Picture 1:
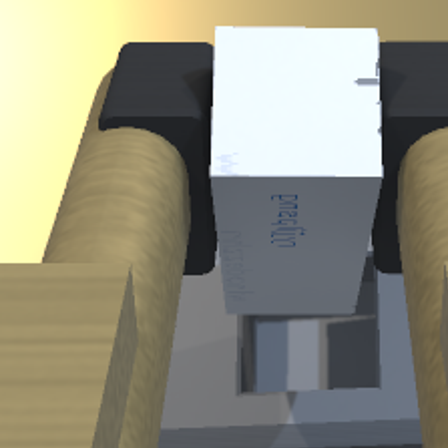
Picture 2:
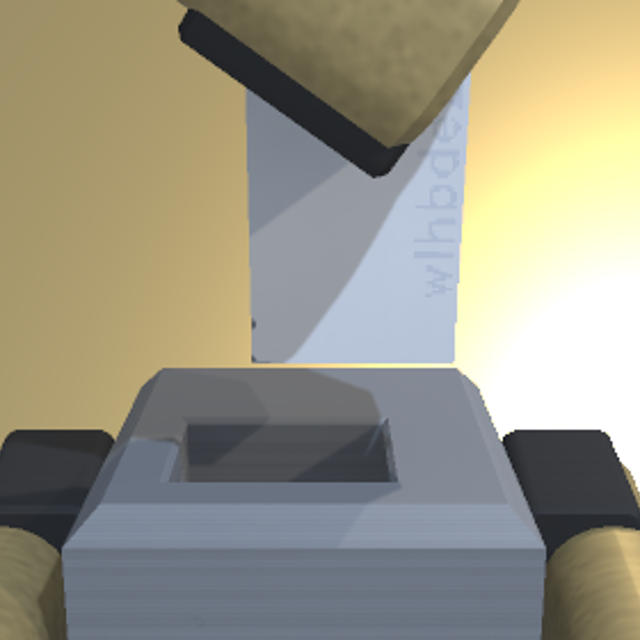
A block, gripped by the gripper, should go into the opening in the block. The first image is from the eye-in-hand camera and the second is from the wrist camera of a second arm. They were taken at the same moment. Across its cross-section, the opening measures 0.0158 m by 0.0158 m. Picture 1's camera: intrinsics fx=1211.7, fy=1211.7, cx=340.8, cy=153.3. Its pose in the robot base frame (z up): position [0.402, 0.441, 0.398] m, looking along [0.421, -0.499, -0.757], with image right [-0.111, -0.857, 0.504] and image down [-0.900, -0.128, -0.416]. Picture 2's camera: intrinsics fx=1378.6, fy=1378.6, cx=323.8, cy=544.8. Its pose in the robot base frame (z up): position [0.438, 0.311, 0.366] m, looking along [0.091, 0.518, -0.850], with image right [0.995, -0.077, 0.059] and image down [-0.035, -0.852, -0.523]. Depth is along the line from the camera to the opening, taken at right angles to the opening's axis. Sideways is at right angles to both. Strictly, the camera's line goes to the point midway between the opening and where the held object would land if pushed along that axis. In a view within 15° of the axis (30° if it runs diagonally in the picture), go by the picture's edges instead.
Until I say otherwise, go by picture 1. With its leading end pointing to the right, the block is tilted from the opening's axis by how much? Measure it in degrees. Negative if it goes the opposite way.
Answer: -9
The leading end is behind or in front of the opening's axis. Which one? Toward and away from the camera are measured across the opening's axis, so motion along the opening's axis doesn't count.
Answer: Behind
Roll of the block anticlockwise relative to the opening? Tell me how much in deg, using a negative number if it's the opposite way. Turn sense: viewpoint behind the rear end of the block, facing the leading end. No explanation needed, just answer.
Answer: 0
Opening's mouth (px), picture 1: (307, 322)
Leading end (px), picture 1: (290, 254)
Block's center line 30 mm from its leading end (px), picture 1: (295, 140)
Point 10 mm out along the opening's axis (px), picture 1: (294, 296)
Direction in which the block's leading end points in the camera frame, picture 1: [-0.05, 0.42, 0.91]
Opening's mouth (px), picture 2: (281, 446)
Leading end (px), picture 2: (351, 325)
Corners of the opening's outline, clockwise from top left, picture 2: (187, 418), (382, 418), (391, 479), (166, 479)
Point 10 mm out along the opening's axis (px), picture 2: (280, 315)
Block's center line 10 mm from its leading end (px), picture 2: (353, 191)
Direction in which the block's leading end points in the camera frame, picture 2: [0.00, 0.86, 0.52]
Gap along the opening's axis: 0.0092 m
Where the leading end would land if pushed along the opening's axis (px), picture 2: (350, 444)
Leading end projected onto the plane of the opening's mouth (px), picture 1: (303, 280)
